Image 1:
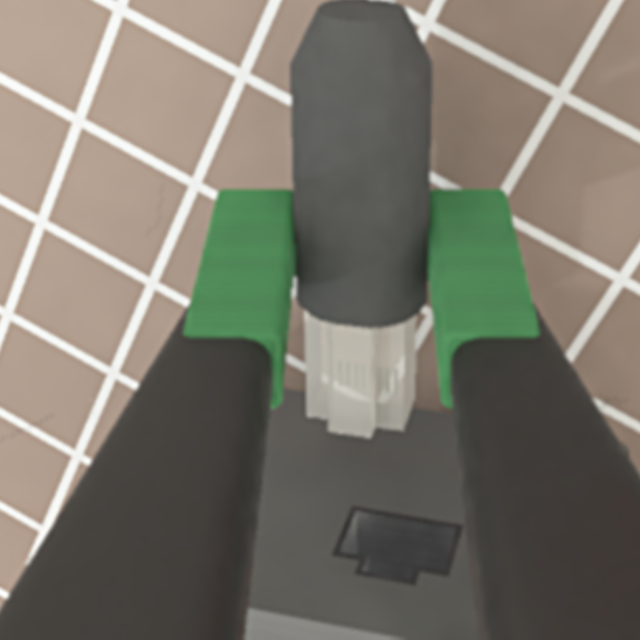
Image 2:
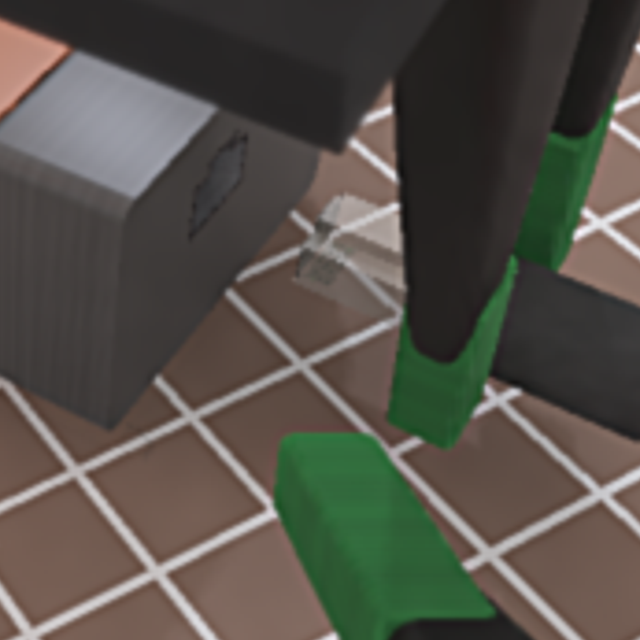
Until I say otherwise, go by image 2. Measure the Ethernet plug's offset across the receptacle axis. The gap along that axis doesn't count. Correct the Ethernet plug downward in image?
No

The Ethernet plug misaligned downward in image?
Yes

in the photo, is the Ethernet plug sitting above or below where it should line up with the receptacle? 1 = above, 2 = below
2

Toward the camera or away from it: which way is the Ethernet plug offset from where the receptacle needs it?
Away
